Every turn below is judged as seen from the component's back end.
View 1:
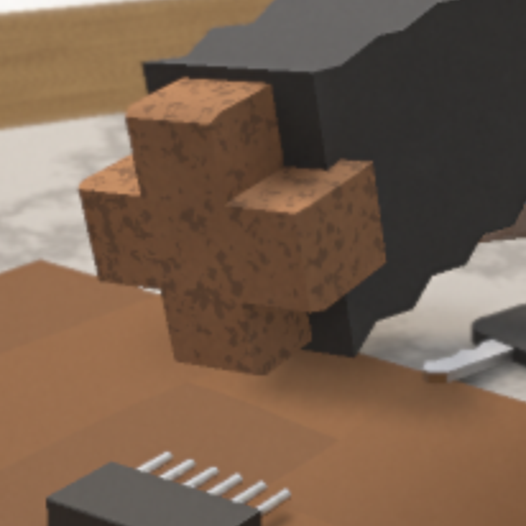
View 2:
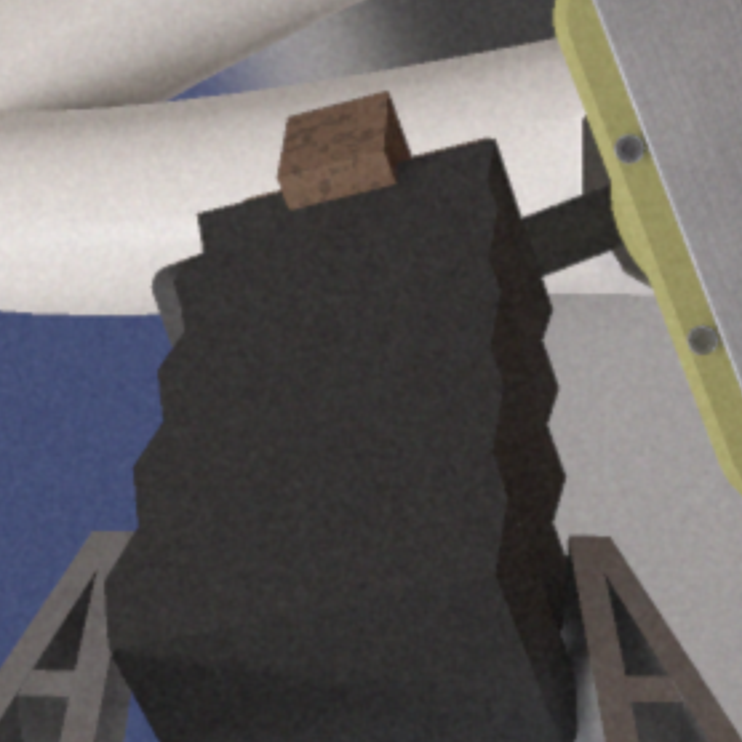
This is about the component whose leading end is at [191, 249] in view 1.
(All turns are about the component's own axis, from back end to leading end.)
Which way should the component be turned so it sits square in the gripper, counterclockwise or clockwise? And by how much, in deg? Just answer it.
18.8° clockwise
